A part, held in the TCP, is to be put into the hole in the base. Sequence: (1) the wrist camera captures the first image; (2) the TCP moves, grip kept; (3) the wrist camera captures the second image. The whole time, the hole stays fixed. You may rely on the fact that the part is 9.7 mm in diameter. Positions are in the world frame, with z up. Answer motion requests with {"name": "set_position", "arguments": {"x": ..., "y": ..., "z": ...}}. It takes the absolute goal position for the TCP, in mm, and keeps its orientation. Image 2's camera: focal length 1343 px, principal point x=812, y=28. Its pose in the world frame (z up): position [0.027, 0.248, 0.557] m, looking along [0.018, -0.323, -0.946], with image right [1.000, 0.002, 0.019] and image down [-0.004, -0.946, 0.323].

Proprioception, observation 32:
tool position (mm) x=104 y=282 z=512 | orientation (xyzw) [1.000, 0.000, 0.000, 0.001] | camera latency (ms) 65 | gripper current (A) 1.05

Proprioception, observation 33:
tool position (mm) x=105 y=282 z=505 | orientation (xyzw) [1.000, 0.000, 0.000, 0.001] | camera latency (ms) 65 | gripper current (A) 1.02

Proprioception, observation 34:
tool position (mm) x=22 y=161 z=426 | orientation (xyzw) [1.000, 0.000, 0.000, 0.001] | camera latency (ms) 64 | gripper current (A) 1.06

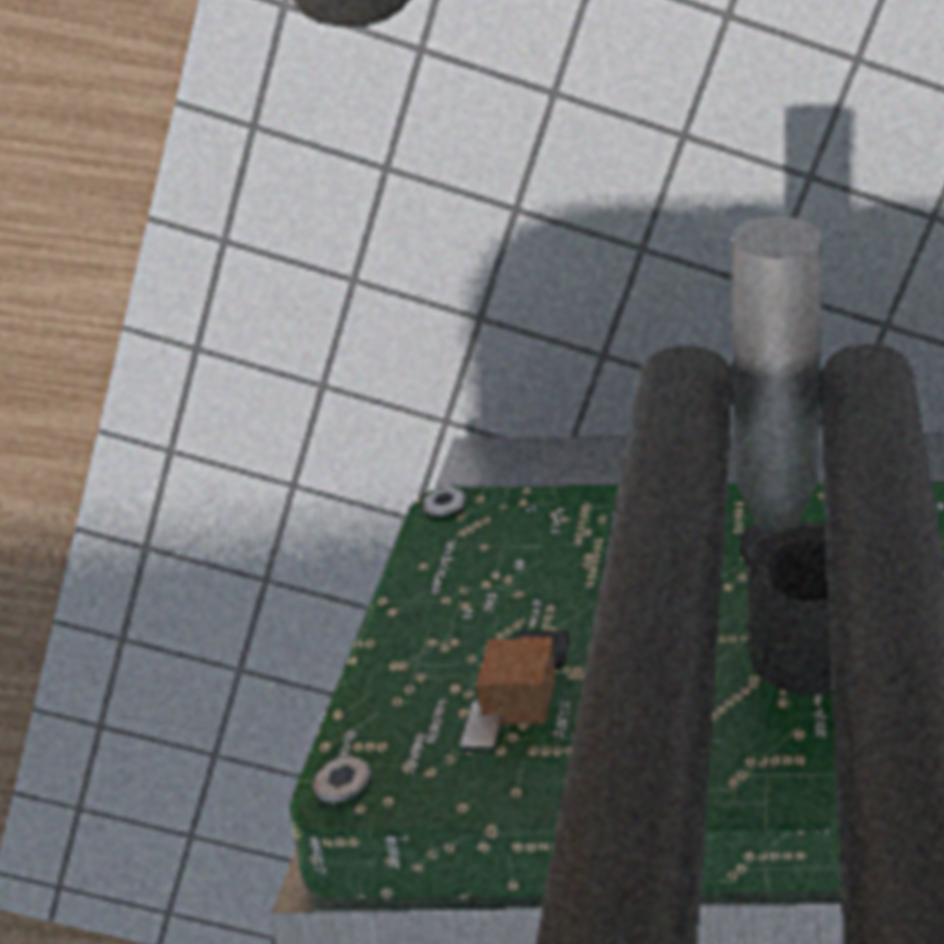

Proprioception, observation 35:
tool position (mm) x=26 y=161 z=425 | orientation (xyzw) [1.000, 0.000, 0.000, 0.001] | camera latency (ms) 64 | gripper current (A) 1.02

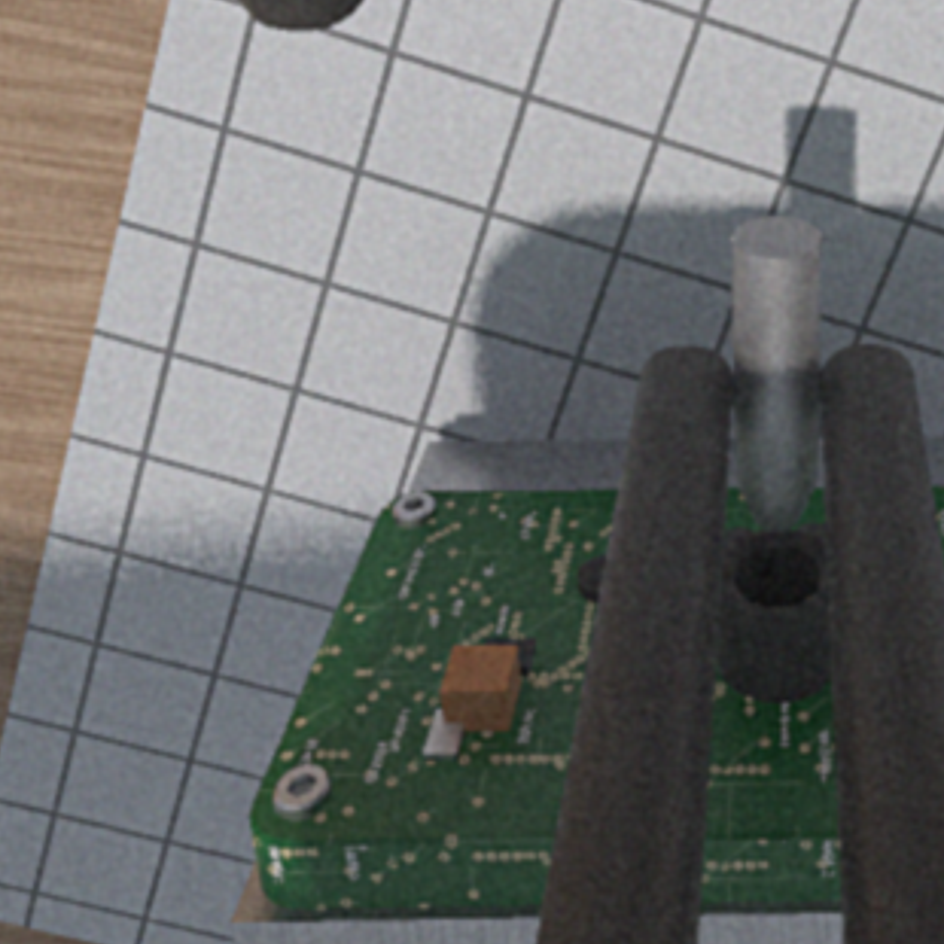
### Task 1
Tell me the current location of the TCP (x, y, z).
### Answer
x=26 y=161 z=425
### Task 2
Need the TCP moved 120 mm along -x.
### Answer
{"name": "set_position", "arguments": {"x": -94, "y": 161, "z": 425}}
